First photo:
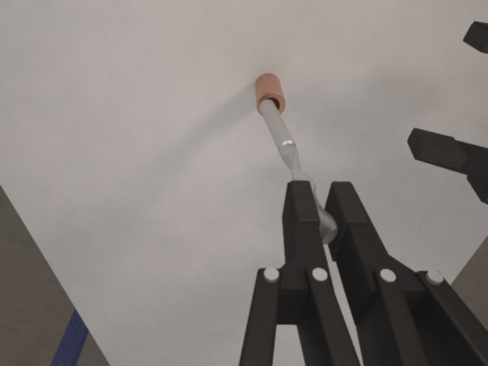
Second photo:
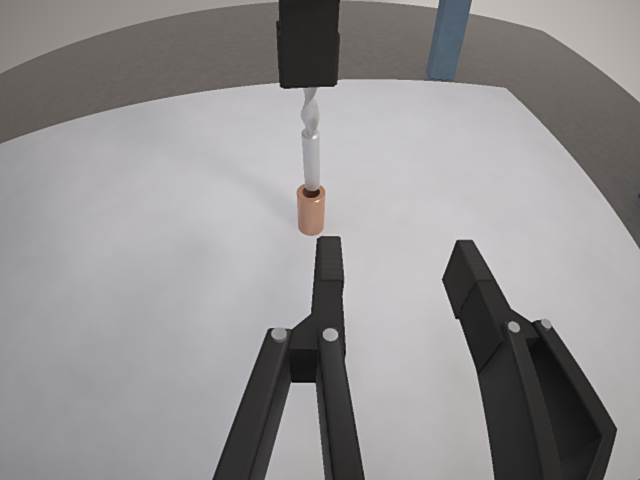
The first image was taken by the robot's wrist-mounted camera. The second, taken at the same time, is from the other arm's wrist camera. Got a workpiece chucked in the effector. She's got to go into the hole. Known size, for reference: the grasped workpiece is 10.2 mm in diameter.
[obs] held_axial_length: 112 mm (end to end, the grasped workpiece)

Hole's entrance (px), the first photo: (271,105)
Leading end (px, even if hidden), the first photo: (266,105)
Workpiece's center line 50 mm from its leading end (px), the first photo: (287,149)
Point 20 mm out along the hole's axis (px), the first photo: (273,119)
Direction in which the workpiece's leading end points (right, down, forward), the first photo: [-0.18, -0.66, 0.73]
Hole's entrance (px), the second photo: (311,191)
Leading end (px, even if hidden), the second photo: (312,185)
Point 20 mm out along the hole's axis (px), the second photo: (311,169)
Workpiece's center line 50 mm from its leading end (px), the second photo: (310,132)
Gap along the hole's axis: 2.3 mm
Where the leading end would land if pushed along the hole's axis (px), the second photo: (312,188)
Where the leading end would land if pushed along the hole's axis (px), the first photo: (266,104)
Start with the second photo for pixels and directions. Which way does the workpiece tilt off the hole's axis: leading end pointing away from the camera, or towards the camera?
Away
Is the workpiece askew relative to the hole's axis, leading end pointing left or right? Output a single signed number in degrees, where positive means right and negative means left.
1
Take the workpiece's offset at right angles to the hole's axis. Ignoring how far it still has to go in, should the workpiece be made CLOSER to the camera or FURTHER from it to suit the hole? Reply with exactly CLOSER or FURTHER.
CLOSER
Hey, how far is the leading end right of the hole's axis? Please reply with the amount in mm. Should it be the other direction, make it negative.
0.8
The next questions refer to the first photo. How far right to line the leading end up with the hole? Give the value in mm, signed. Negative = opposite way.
2.9
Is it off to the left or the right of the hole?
left
